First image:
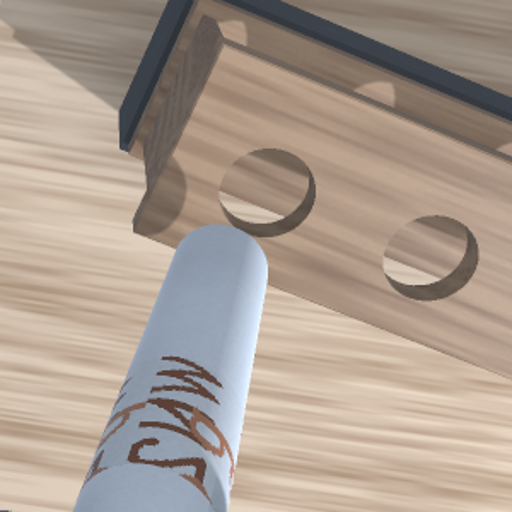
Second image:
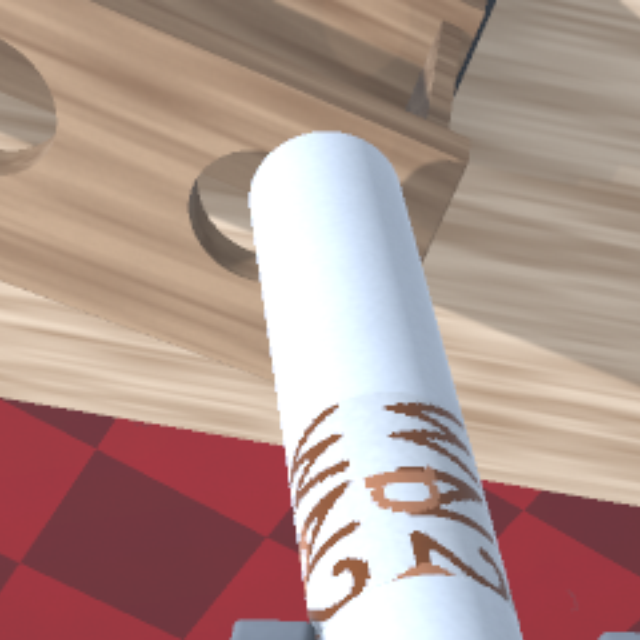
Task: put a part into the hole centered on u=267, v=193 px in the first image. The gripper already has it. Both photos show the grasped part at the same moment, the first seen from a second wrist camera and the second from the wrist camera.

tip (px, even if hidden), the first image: [220, 266]
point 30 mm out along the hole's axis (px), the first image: [295, 266]
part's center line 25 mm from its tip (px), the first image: [202, 332]
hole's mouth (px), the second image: [263, 219]
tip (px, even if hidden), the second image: [325, 197]
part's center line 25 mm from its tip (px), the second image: [351, 324]
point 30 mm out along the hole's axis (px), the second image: [222, 360]
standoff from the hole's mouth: 11.1 mm
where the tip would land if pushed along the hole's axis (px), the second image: [336, 149]
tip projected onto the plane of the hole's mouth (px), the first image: [214, 239]

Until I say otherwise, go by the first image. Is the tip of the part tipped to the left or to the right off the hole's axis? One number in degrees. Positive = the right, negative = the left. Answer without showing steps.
12

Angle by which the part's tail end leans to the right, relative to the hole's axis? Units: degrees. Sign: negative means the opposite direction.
-12

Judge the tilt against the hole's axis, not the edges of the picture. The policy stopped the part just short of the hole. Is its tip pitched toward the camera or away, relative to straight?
Its tip is pitched away from the camera.

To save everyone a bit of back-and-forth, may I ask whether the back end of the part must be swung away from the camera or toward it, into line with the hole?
Away

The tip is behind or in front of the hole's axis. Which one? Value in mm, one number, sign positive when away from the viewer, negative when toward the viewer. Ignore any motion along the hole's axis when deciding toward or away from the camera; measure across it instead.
6.2

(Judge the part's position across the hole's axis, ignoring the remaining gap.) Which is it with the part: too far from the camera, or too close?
Too far from the camera, 6.2 mm.

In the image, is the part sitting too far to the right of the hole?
No
